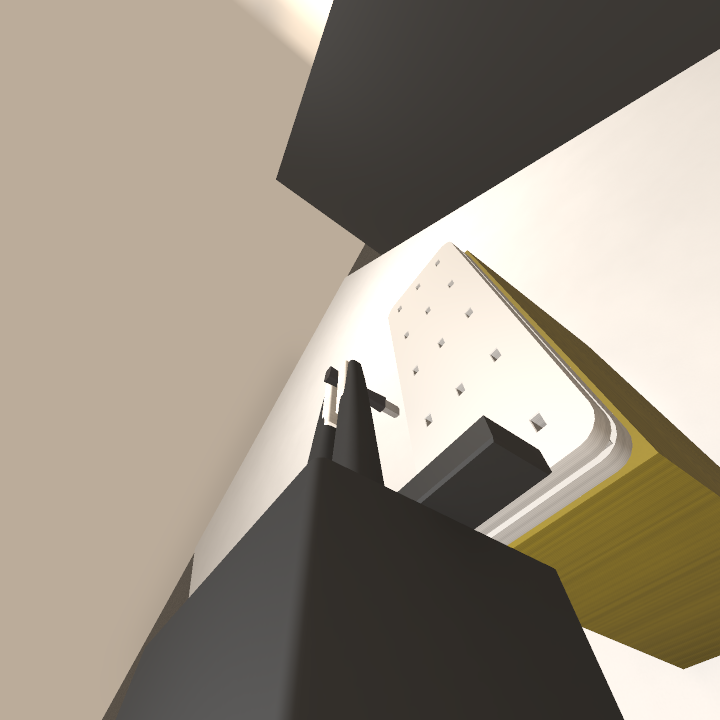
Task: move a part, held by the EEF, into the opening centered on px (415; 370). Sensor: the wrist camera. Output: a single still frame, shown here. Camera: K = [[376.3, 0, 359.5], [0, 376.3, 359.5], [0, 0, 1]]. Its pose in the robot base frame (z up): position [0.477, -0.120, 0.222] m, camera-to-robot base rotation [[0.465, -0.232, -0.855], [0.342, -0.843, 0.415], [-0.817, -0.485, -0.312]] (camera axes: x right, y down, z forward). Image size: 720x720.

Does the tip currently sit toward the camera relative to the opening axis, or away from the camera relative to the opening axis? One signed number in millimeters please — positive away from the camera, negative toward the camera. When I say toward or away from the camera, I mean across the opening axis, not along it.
-9.8

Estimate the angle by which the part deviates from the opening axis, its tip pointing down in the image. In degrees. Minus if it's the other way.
0

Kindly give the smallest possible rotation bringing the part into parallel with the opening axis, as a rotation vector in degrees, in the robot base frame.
[0, 0, 0]

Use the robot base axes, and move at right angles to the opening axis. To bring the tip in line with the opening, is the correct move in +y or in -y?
+y

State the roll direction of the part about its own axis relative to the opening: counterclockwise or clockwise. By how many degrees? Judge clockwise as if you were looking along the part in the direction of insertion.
Can't tell exactly from this view: somewhere between 49° clockwise and 4° clockwise. A closer look or another angle would help.

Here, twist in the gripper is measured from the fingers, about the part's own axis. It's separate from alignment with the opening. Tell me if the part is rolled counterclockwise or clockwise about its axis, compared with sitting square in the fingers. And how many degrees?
Hard to tell from this view: somewhere between 42° clockwise and 3° counterclockwise. I'd look again from closer, or from another side.

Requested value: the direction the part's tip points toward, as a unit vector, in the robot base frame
[0.00, 0.00, -1.00]

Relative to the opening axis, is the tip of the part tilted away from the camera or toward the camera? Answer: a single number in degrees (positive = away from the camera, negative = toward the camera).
0

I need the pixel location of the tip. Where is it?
(397, 413)

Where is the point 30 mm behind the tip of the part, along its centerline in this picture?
(341, 381)

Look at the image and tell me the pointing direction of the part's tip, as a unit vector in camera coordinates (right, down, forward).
[0.82, 0.49, 0.31]

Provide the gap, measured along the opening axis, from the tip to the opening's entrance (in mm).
1.6 mm

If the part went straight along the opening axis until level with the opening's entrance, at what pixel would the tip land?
(400, 414)
